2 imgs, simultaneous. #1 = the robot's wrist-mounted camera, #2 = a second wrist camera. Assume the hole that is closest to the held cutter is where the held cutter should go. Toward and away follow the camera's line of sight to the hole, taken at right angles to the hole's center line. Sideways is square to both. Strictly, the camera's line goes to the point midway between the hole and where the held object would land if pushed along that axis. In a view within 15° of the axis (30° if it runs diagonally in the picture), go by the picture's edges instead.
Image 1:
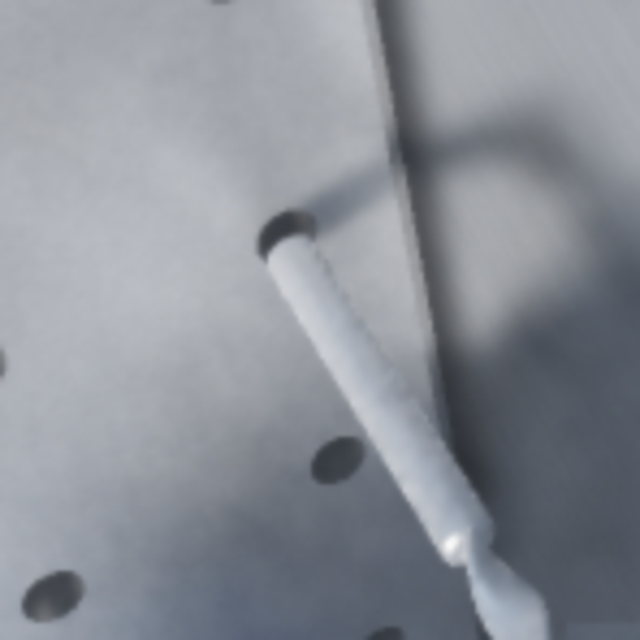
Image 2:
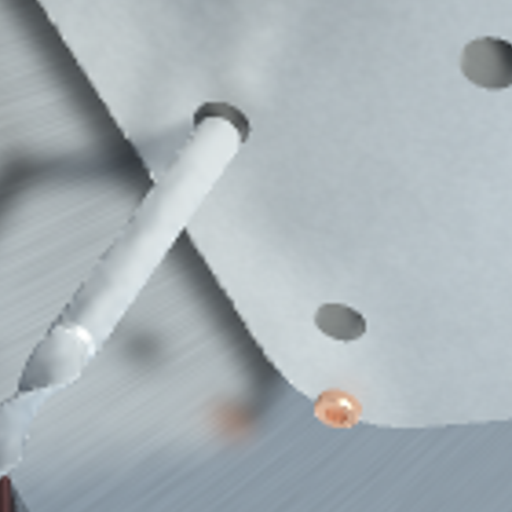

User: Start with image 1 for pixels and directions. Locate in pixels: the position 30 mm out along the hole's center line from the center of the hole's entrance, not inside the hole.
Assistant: (470, 498)
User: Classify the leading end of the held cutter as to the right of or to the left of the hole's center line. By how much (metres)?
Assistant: left, 0.0005 m
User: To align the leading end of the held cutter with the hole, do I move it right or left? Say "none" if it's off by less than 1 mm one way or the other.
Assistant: none
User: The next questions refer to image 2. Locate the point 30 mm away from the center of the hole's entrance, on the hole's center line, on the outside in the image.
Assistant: (95, 394)
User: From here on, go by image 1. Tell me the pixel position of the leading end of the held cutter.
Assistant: (289, 252)
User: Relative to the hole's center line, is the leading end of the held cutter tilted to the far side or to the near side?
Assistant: near side
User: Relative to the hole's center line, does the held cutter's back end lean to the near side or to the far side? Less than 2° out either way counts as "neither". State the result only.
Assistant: far side
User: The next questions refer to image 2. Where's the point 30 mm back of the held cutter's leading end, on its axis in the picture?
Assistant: (59, 359)
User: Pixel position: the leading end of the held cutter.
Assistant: (220, 134)
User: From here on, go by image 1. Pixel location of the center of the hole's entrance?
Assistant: (287, 237)
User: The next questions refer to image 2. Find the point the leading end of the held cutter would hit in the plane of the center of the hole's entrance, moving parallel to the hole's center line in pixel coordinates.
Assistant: (225, 122)
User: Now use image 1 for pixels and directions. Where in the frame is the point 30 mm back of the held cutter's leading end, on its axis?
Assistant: (484, 565)
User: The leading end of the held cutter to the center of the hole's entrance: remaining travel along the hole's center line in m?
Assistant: 0.0015 m
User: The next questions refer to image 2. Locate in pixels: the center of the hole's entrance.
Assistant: (221, 124)
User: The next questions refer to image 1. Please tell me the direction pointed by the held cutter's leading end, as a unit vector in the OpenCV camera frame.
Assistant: [-0.52, -0.53, 0.66]
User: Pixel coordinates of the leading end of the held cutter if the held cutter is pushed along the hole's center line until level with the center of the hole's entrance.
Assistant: (281, 241)
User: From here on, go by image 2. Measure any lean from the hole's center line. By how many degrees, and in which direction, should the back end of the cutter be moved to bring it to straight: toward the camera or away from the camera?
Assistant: 6°, away from the camera
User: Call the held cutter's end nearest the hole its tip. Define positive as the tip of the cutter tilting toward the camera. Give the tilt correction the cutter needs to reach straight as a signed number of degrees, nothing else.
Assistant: 6
